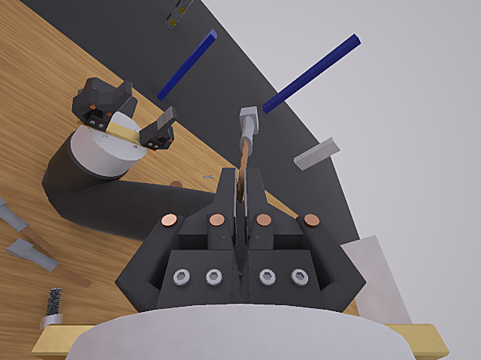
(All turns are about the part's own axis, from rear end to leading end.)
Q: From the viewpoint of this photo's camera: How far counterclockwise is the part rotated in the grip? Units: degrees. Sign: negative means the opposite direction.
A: +9

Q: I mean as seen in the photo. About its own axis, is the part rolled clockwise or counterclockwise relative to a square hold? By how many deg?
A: counterclockwise, 9°

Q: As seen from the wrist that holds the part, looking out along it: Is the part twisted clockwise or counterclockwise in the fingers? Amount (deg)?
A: counterclockwise, 9°

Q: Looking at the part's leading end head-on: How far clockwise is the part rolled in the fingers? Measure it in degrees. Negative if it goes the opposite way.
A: +9
